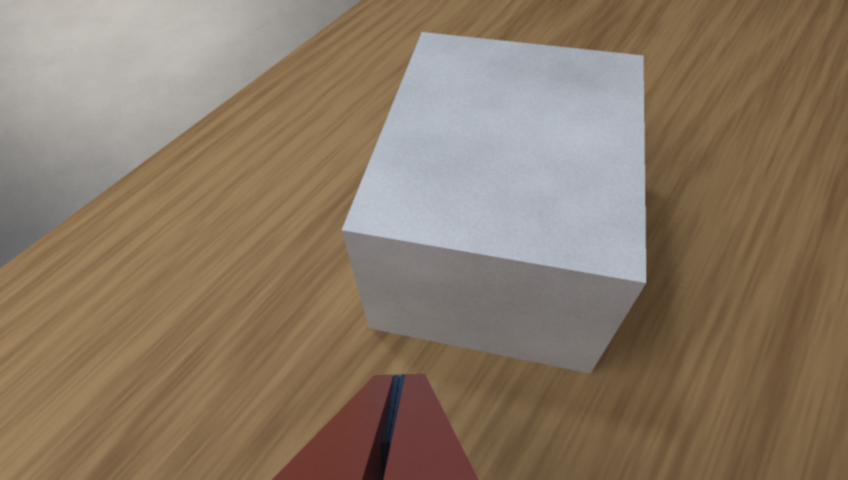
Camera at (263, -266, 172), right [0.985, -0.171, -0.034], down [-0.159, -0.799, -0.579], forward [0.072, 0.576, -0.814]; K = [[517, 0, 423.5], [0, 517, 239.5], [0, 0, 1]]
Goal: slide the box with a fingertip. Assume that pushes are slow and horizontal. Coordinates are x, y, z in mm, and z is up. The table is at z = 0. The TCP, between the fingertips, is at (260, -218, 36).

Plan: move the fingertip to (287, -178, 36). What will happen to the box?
It slides along with almost no turn.

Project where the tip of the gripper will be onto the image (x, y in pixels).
(467, 250)

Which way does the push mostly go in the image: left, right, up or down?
up

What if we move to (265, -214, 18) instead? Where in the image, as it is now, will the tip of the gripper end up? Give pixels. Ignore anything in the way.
(418, 396)

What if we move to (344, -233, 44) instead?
(738, 377)

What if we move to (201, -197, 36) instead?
(181, 355)

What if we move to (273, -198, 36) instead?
(433, 317)

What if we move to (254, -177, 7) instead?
(371, 310)
